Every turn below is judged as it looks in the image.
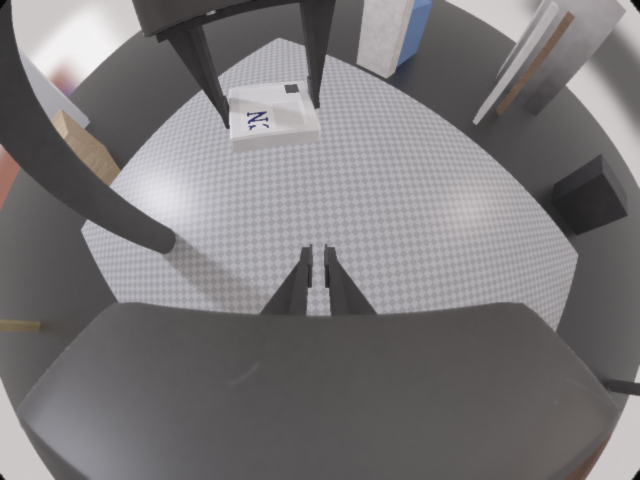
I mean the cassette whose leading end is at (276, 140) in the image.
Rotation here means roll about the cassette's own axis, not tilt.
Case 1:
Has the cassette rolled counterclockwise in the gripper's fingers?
No
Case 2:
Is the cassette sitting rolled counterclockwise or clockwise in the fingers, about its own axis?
Clockwise
